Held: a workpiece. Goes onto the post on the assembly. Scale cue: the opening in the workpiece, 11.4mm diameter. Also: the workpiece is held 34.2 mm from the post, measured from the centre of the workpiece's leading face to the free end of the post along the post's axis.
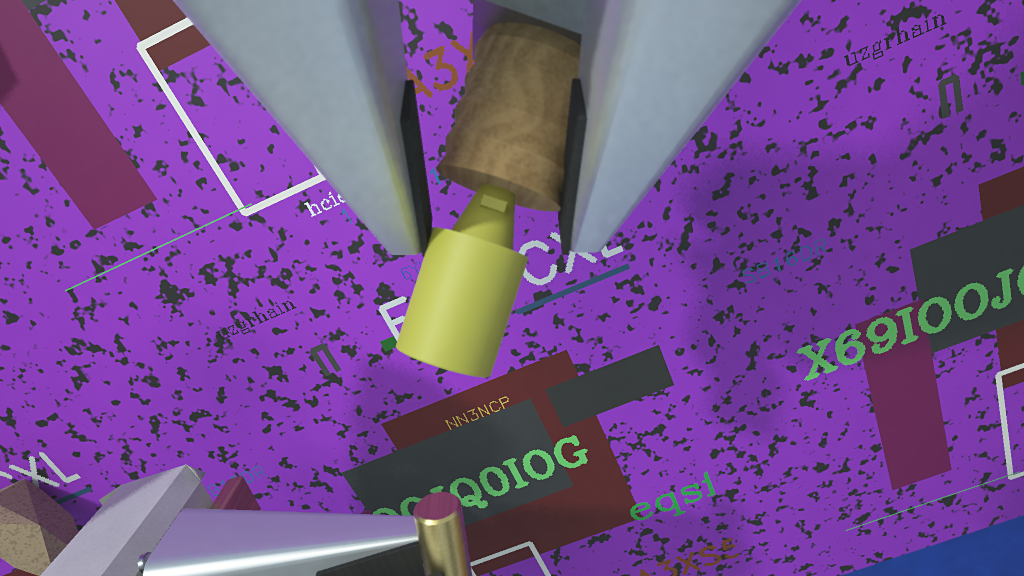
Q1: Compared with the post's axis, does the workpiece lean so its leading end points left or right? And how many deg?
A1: Left, 27 deg
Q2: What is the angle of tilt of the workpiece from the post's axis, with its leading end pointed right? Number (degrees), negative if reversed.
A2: -27
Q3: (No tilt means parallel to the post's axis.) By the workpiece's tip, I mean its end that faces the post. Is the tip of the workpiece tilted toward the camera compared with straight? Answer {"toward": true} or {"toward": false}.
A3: {"toward": true}
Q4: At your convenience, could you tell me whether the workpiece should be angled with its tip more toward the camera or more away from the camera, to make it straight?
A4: Away
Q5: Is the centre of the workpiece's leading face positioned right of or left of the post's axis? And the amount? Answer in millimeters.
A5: Right, 6.0 mm
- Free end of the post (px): (437, 505)
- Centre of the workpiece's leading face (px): (443, 361)
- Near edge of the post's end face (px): (438, 519)
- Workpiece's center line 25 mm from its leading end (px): (481, 241)
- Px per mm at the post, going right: 4.7
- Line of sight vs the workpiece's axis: 82 deg
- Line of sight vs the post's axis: 52 deg
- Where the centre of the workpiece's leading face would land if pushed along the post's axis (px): (464, 502)
